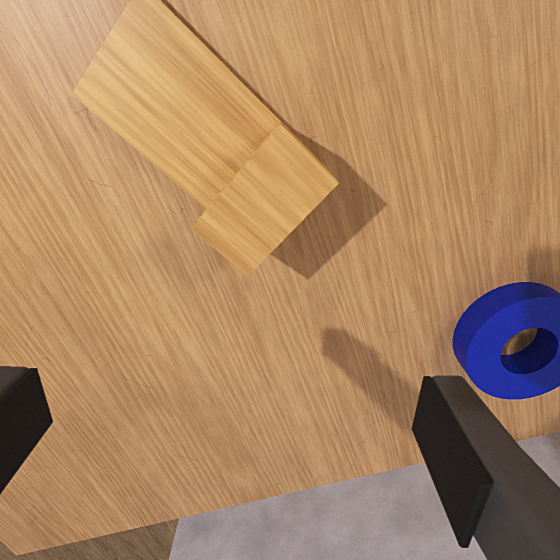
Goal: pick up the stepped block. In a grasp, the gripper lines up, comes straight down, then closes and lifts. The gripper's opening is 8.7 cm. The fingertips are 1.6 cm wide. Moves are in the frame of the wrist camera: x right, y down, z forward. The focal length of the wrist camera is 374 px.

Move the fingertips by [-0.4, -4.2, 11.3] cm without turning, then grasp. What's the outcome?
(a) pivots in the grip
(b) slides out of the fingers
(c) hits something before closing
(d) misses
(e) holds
b
